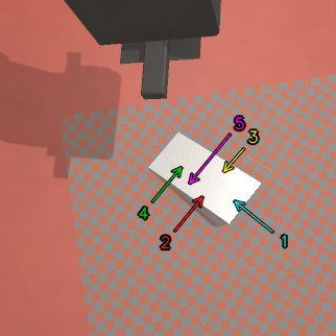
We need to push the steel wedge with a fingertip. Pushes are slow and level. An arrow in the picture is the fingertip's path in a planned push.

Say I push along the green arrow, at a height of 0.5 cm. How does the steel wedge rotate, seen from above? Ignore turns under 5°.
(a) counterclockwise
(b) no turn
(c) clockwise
c
